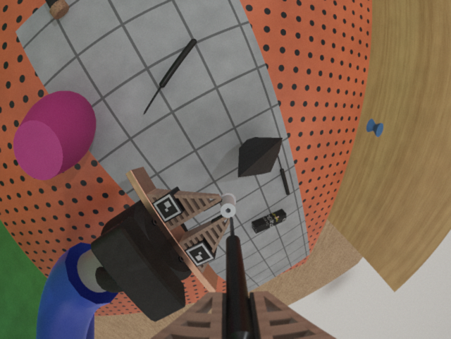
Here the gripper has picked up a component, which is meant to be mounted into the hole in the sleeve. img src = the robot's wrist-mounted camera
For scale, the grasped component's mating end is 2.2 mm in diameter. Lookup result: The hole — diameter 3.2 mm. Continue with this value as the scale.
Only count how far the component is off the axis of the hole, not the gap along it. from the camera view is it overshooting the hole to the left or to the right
to the right

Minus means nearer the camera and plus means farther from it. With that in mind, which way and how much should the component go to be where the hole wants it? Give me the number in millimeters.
-2.1 mm

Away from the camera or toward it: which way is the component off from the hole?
away
